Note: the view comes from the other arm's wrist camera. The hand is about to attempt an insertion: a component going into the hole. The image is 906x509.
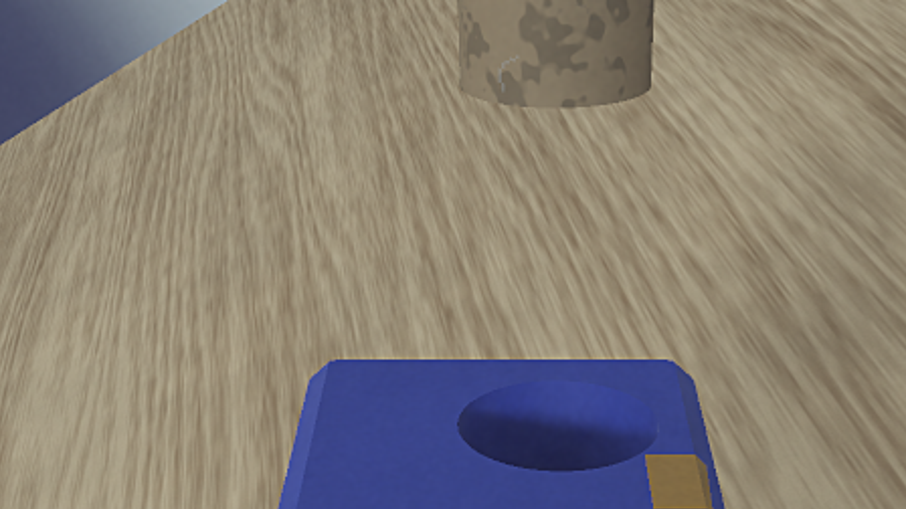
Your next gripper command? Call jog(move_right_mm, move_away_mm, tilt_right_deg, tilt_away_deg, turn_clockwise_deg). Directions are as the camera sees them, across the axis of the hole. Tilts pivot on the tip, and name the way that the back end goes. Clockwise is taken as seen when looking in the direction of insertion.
jog(0.7, 0.2, 1, -2, 0)
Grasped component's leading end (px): [555, 84]
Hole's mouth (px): [558, 423]
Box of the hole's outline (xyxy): [458, 381, 658, 471]
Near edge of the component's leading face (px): [554, 108]
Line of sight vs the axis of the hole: 63.3°
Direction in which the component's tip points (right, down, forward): [0.01, 0.88, 0.47]
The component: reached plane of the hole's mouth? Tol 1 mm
No
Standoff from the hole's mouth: 28 mm
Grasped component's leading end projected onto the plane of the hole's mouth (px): [549, 424]
